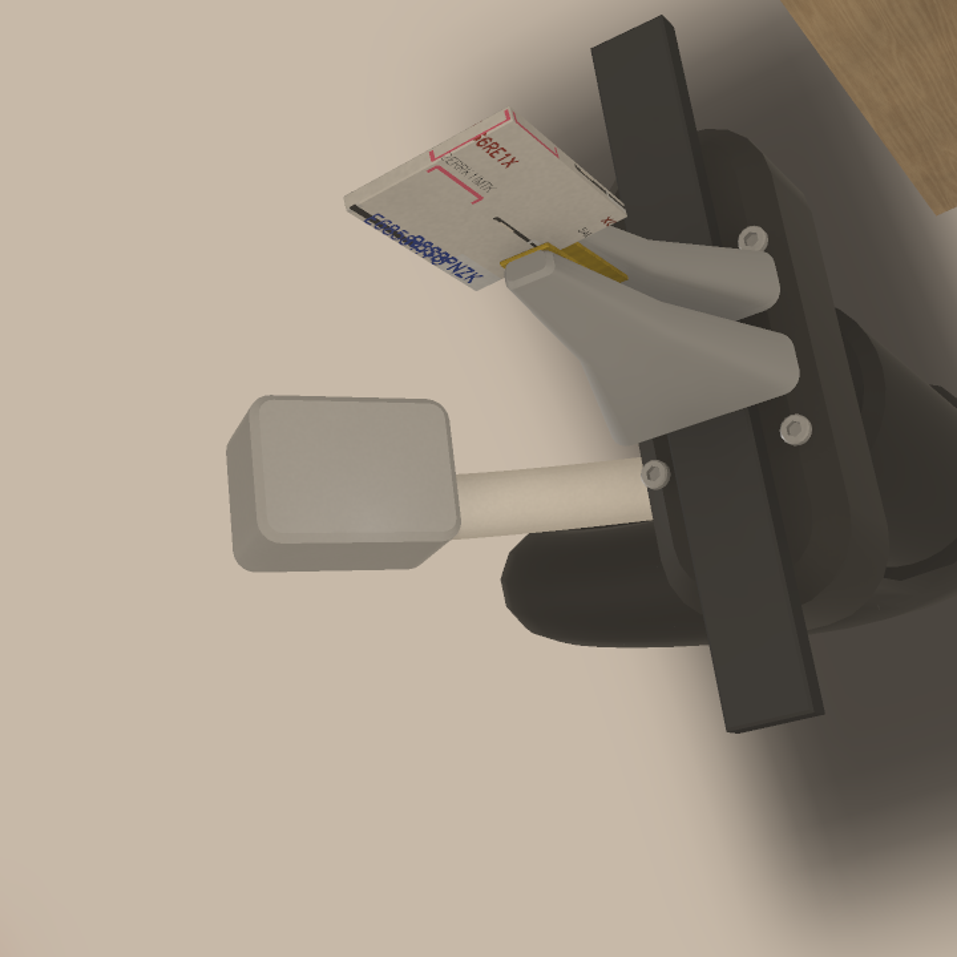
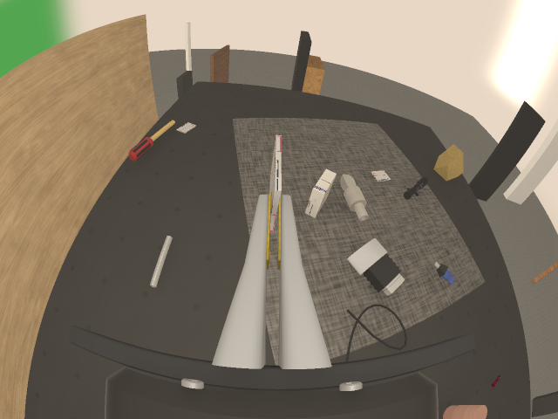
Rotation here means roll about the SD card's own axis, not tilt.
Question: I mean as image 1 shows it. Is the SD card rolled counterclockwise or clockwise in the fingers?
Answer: counterclockwise
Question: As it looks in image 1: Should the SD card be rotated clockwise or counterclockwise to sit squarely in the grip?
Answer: clockwise
